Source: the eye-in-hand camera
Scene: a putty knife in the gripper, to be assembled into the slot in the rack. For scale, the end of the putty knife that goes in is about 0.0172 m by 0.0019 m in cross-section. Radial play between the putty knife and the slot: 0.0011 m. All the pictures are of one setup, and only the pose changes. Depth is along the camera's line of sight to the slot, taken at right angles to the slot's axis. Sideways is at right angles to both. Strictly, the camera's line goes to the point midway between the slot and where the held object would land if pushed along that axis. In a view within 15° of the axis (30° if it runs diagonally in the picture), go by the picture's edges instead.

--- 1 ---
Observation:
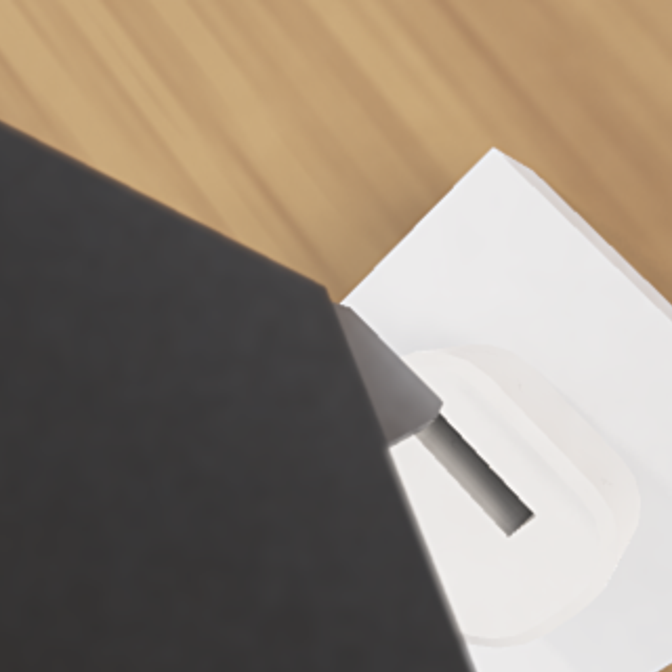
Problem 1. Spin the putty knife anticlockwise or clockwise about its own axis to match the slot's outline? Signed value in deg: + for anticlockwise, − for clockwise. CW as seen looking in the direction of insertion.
-1
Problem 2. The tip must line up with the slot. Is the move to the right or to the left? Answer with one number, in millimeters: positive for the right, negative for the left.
6.4
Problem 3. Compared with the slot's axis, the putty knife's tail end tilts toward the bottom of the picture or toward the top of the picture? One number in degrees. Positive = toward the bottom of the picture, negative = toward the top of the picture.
2
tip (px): [393, 357]

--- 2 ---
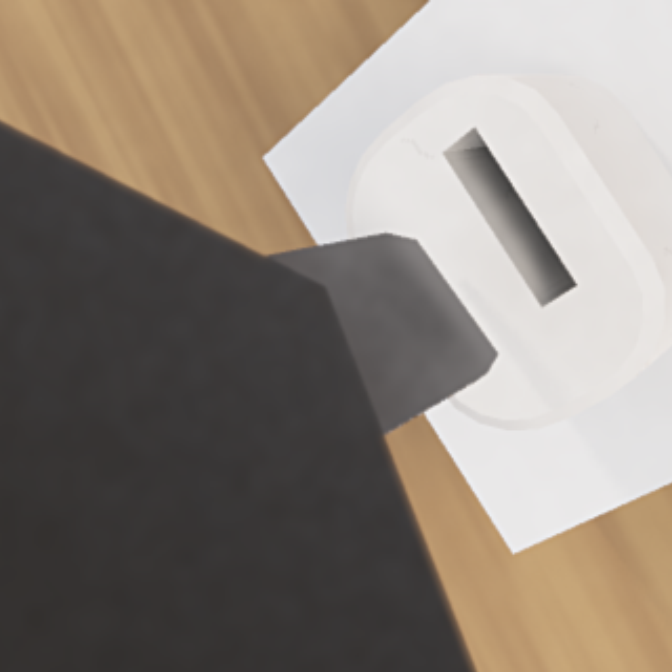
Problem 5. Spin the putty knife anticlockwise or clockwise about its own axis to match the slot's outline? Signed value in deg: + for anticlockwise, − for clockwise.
-3
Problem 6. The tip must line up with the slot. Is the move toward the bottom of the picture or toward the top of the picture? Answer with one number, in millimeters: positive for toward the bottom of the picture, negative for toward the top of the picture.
-5.9
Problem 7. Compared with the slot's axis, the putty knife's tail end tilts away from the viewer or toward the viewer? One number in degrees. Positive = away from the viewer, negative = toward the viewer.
-3
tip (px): [454, 299]

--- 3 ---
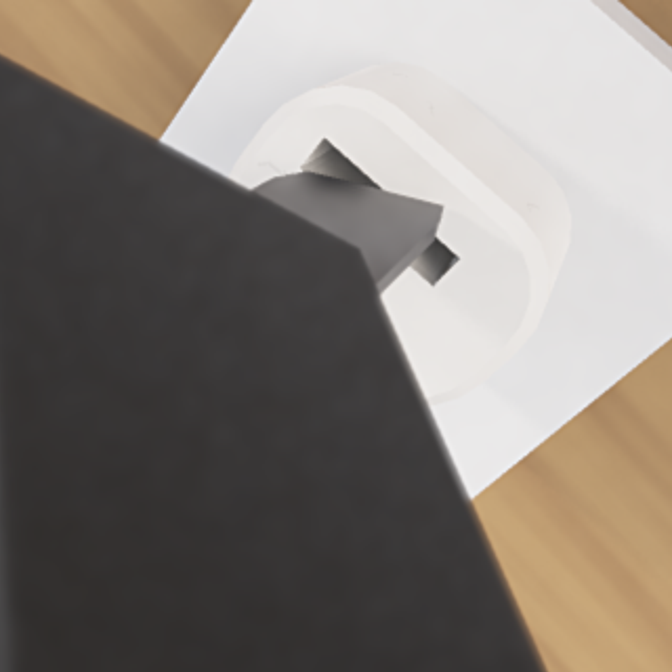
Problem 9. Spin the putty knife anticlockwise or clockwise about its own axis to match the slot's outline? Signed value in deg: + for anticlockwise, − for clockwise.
-26
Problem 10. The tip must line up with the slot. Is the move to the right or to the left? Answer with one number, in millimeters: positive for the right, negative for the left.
0.8
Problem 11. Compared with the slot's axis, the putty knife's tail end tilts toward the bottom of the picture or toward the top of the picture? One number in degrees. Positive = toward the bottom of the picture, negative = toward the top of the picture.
1
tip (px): [373, 192]

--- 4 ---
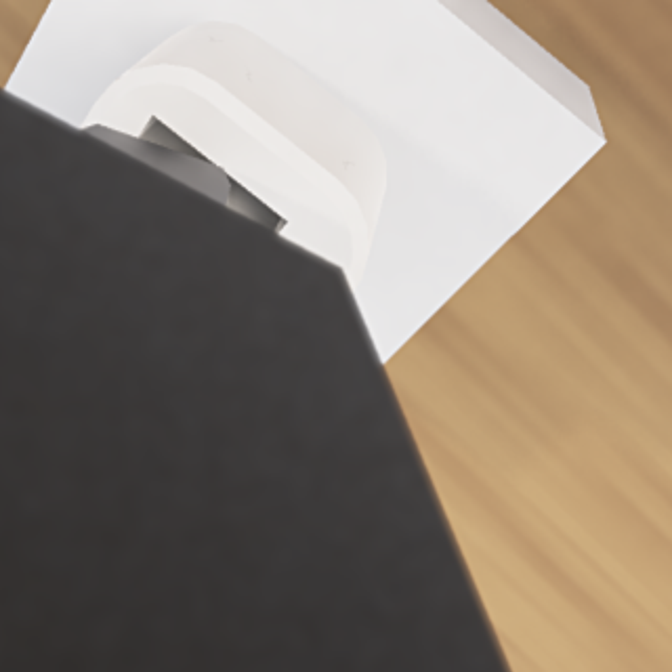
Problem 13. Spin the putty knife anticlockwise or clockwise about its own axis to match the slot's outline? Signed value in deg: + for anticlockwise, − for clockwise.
-17
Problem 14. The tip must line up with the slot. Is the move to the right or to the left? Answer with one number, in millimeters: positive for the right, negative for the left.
5.6
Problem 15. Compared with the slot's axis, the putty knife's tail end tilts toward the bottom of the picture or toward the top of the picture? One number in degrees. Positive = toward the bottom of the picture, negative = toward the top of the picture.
-3
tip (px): [158, 149]

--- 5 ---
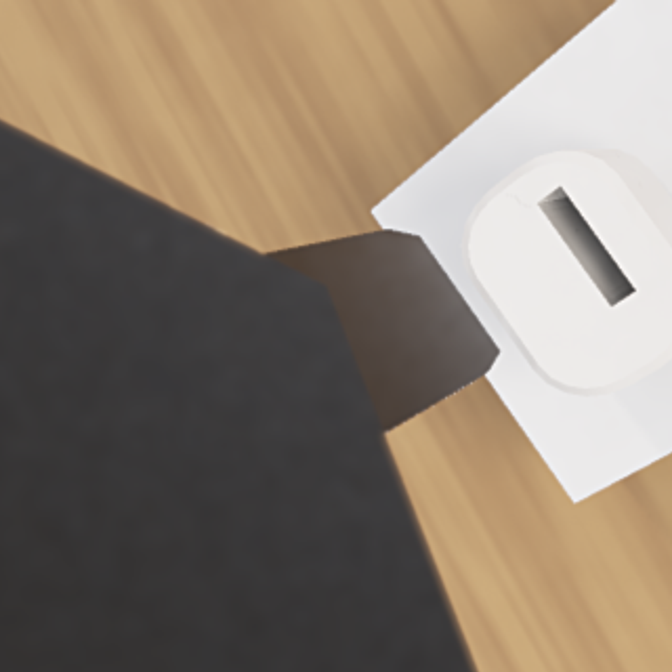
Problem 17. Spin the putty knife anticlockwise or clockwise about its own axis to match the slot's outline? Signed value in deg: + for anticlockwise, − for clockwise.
0
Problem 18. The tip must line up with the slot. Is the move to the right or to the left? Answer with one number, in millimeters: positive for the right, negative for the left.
-0.3
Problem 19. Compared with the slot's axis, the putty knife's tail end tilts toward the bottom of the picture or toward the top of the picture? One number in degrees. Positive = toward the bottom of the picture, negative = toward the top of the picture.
0
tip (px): [456, 295]

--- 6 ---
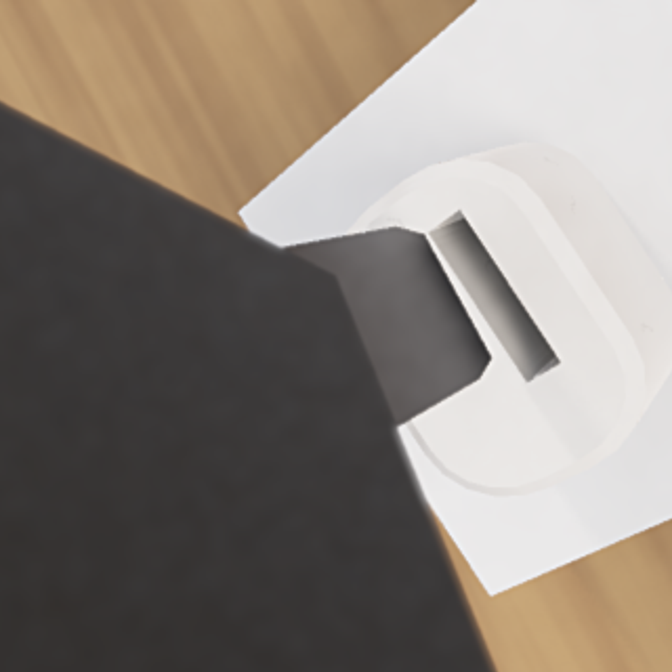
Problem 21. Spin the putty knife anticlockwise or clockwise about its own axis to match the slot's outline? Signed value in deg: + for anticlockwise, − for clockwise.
3
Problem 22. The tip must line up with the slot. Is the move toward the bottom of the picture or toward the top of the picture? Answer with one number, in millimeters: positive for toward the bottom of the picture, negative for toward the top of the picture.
2.0
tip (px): [454, 298]

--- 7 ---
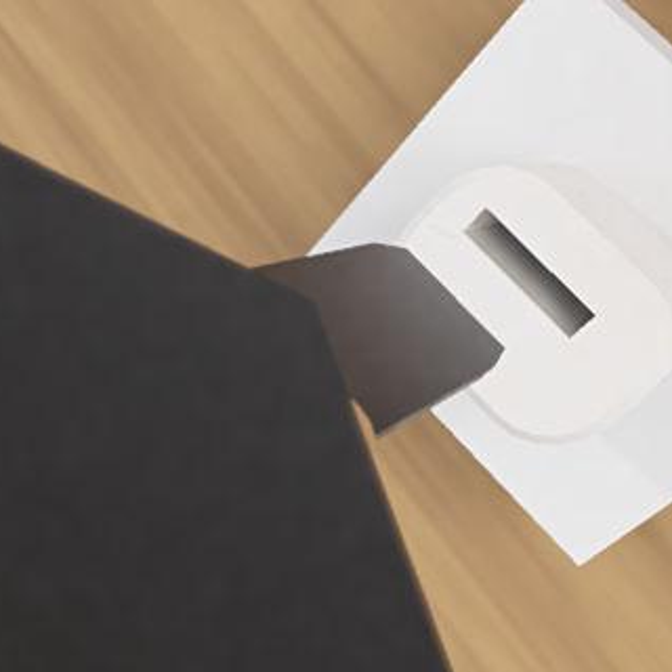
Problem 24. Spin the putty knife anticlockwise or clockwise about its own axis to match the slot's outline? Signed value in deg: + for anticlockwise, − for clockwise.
0
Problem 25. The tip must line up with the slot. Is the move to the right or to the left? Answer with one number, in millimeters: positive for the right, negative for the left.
0.0
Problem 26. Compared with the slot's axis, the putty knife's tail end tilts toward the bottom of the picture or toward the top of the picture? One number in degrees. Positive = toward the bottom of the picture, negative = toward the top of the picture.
0
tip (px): [452, 300]

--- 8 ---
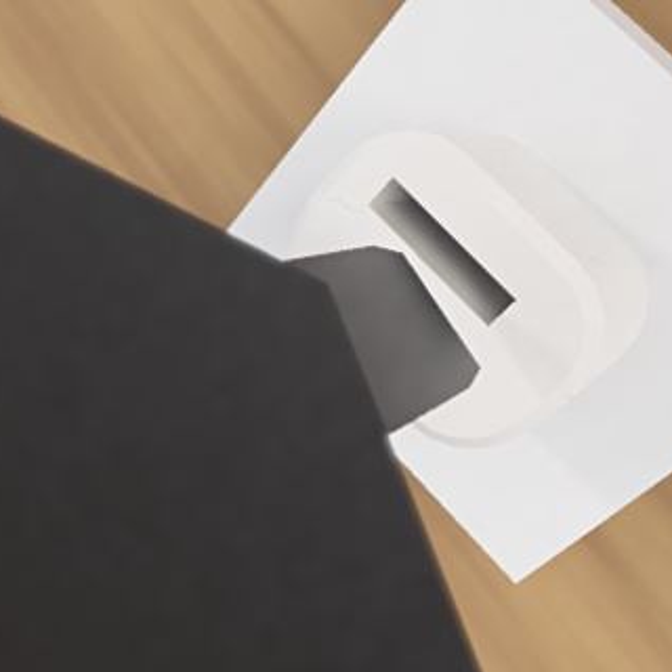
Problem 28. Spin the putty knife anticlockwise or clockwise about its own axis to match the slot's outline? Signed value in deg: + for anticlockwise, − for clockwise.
10
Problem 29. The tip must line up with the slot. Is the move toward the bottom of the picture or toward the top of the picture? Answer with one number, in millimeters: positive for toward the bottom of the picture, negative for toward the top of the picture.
-6.2
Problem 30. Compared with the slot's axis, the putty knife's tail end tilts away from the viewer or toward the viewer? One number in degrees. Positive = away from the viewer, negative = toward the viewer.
-1
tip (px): [438, 312]
